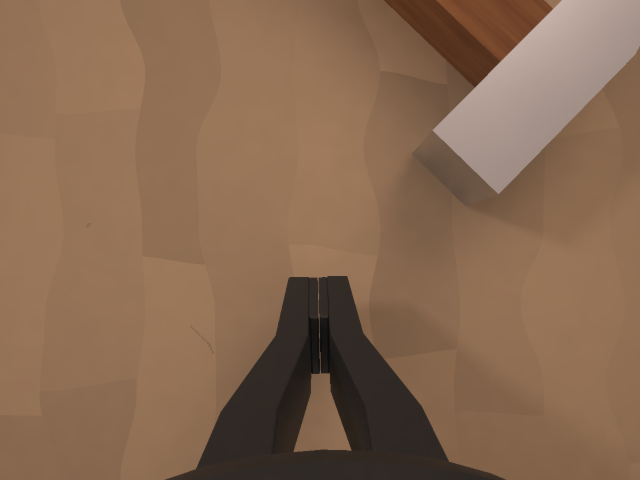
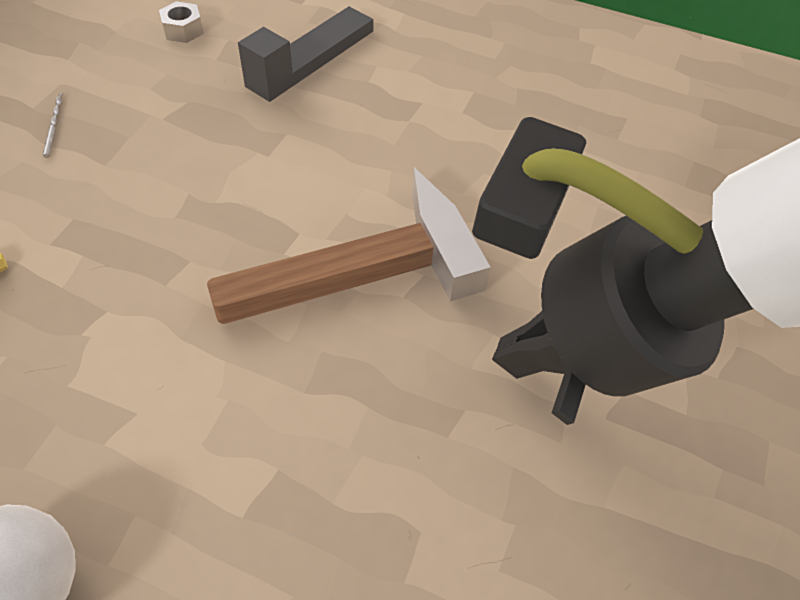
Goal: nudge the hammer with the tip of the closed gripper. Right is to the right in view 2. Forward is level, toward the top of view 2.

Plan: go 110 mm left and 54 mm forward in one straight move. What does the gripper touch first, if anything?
The hammer
